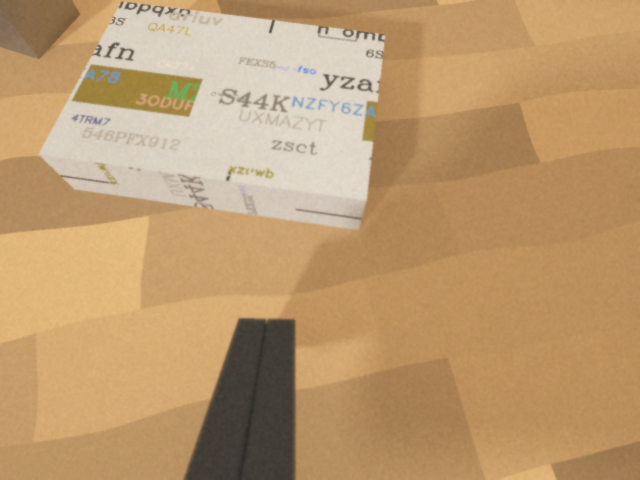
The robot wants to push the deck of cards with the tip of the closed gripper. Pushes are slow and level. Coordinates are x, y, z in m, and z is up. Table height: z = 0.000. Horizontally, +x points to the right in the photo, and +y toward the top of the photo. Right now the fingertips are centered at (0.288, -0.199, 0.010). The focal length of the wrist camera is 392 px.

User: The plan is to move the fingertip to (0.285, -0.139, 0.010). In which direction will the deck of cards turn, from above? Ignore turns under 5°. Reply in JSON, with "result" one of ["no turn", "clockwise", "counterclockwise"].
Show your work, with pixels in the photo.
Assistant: The push goes from (268, 344) to (269, 139).
In the photo, it goes mostly up.
The center of mass is at (233, 109).
The push's line passes right of the center of mass.
Pushing up, right of the center of mass, turns it counterclockwise.
Answer: {"result": "counterclockwise"}

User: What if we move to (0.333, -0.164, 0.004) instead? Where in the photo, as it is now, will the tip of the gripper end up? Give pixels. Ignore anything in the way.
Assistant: (430, 224)

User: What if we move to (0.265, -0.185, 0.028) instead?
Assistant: (151, 262)

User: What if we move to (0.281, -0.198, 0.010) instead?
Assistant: (237, 337)

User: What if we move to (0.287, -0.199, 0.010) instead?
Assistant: (262, 344)

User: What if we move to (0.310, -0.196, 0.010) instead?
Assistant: (359, 332)
